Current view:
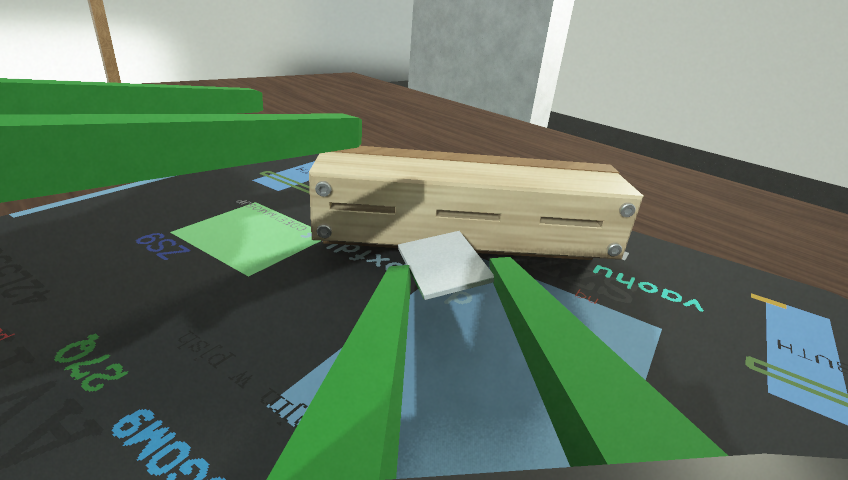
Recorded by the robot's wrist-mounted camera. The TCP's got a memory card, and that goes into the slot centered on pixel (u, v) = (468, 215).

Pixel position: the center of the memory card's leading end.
(429, 239)
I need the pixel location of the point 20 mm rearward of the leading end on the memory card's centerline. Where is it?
(447, 268)
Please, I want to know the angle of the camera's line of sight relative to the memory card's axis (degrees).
35
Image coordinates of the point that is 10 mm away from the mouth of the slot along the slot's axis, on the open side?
(471, 227)
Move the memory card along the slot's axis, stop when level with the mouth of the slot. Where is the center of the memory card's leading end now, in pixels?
(428, 228)
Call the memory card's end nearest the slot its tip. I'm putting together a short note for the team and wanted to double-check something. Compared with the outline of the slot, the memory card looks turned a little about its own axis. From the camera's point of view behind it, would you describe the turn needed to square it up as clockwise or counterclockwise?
Clockwise
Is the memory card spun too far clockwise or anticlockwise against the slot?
anticlockwise
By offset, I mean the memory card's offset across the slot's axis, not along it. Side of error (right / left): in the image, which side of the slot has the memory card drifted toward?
Left
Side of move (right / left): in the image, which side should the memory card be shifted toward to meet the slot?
Right
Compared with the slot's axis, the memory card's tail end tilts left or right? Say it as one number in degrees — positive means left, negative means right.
-16
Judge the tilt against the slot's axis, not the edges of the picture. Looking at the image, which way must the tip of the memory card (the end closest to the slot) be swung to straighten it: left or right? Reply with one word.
right
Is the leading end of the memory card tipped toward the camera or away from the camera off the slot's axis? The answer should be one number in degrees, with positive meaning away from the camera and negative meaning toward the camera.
-4
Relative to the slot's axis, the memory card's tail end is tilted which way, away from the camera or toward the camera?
away
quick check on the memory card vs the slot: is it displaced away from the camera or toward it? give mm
away from the camera, 2.7 mm
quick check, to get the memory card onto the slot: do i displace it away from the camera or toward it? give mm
toward the camera, 2.7 mm
